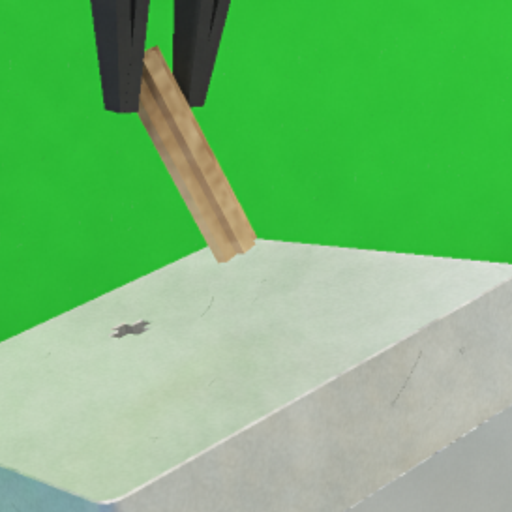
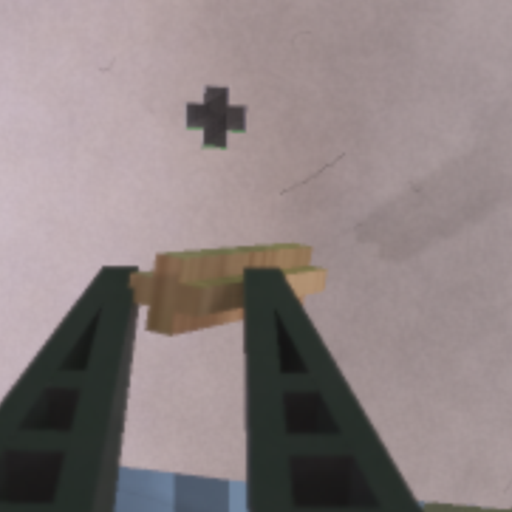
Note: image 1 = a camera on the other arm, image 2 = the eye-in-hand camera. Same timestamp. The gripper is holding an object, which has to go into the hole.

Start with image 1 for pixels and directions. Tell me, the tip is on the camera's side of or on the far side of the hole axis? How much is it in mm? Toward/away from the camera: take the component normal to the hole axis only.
camera's side, 5.6 mm
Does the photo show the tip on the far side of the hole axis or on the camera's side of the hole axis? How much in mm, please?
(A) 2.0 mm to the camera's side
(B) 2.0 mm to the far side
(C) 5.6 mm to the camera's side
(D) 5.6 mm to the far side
C
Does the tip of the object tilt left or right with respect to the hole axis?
right
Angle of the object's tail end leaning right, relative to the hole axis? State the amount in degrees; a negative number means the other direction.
-17
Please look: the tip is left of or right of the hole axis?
right
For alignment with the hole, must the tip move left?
yes
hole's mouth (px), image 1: (130, 328)
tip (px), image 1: (237, 250)
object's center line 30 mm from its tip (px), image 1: (157, 99)
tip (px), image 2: (297, 274)
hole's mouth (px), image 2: (214, 117)
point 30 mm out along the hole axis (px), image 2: (158, 153)
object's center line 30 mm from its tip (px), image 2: (196, 289)
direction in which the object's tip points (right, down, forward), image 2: [0.40, -0.07, 0.91]
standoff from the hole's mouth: 12.0 mm
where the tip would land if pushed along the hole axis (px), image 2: (310, 251)
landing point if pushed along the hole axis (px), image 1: (248, 312)
